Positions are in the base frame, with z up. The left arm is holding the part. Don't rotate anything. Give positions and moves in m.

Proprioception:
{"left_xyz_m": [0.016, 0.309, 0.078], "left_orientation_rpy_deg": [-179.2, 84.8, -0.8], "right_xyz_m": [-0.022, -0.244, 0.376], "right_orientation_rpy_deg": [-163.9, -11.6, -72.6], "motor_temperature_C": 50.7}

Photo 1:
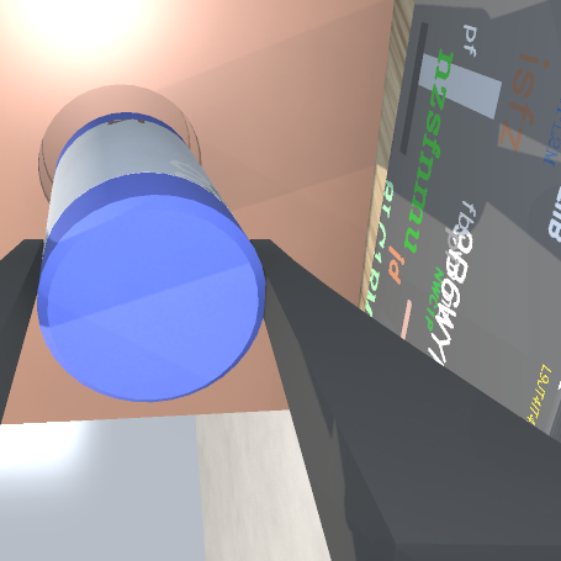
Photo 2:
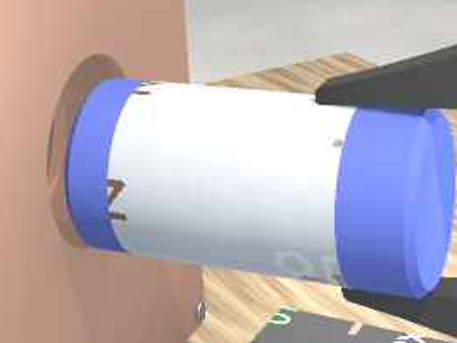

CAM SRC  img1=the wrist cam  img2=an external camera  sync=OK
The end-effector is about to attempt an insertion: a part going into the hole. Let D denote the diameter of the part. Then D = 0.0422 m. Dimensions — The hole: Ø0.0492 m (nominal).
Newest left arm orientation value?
[-179.2, 84.8, -0.8]
